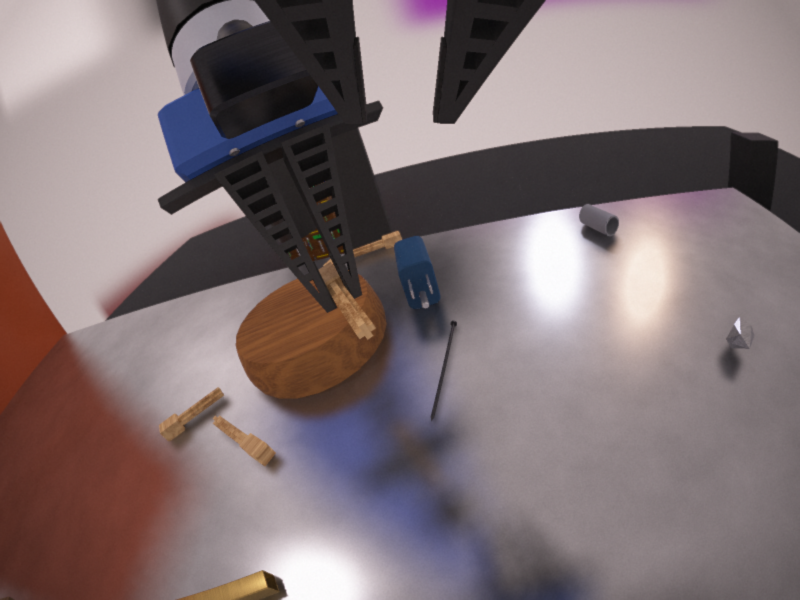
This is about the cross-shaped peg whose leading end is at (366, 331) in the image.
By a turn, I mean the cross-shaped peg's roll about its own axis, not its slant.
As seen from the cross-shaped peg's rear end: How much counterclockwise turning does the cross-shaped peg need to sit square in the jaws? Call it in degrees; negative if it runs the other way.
8
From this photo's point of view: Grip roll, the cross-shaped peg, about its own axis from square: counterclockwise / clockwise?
Counterclockwise
